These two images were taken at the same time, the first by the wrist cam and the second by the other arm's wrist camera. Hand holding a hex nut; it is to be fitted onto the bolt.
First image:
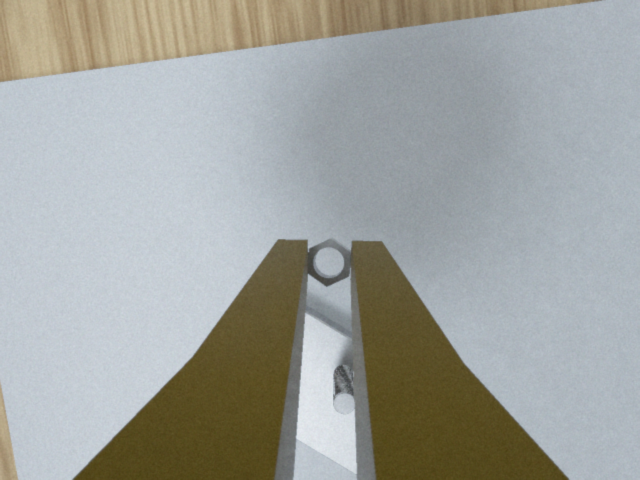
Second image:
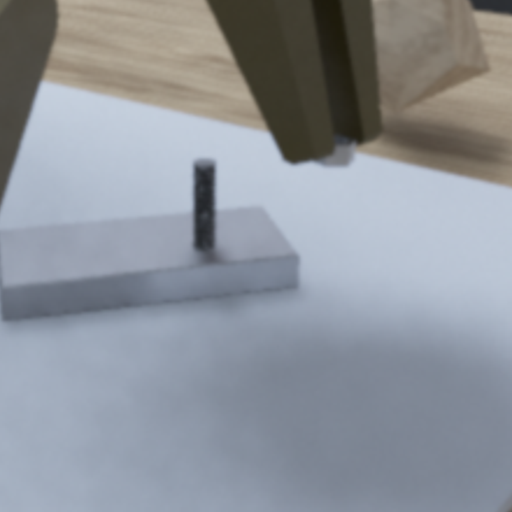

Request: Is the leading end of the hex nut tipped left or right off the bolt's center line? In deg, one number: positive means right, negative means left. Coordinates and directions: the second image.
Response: -4
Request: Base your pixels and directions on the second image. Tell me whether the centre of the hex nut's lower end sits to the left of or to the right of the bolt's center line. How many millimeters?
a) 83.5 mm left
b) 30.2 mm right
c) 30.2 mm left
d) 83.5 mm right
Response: b
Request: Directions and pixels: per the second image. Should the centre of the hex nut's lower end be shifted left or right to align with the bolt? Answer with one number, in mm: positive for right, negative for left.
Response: -30.2
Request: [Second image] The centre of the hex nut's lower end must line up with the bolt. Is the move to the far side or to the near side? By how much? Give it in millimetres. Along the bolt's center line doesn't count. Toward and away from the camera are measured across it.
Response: Far side, 23.6 mm
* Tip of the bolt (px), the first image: (344, 403)
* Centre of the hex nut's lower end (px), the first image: (330, 260)
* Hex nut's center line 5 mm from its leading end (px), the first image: (328, 262)
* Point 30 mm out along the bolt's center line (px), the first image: (347, 463)
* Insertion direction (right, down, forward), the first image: [0.03, -0.09, 1.00]
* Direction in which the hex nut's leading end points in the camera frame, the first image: [0.10, -0.06, 0.99]
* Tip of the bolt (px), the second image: (204, 161)
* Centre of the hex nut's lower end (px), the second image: (331, 161)
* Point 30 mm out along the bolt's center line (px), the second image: (205, 43)
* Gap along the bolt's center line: 8.1 mm
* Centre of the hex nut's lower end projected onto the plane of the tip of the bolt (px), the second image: (330, 195)
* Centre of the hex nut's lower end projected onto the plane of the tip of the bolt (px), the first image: (330, 256)
